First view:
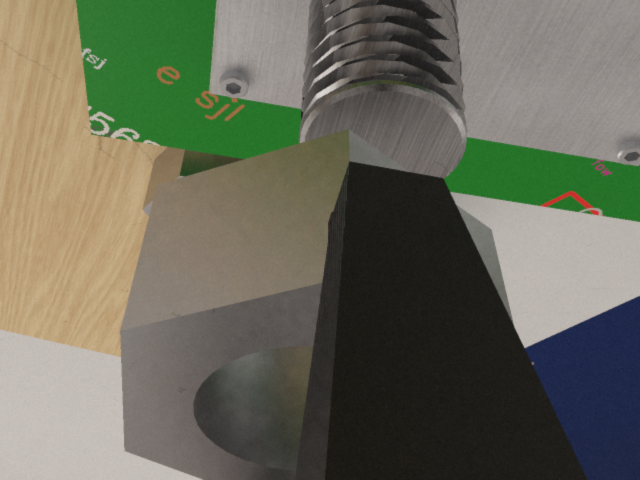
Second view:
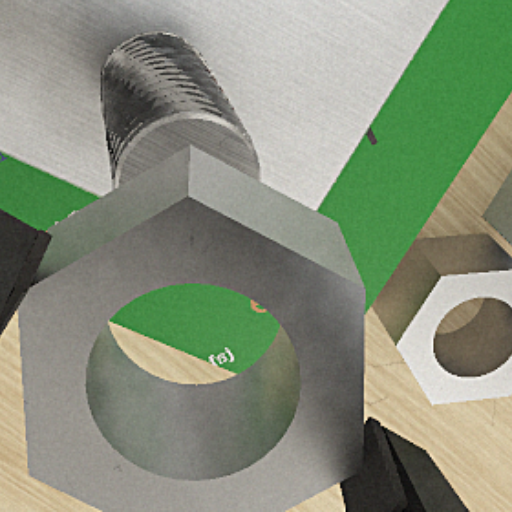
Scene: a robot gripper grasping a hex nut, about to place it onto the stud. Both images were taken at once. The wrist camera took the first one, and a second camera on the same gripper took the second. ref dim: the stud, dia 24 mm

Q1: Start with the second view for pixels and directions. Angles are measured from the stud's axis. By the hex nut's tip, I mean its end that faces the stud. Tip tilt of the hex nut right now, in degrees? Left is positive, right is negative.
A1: -7°
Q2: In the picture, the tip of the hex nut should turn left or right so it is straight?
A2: left
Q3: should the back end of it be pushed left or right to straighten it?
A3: right
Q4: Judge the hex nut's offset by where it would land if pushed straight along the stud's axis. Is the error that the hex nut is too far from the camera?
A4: Yes
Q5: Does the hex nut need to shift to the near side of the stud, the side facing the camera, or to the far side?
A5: near
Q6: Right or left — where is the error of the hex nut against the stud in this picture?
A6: Left
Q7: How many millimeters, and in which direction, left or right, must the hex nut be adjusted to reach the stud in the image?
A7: 4.1 mm, right
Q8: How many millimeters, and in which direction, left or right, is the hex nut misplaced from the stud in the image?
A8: 4.1 mm, left
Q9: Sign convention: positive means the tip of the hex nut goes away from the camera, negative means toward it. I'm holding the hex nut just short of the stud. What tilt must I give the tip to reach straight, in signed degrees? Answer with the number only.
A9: -8
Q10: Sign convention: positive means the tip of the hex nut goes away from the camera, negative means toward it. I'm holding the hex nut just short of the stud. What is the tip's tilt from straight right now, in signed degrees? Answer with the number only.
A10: 8
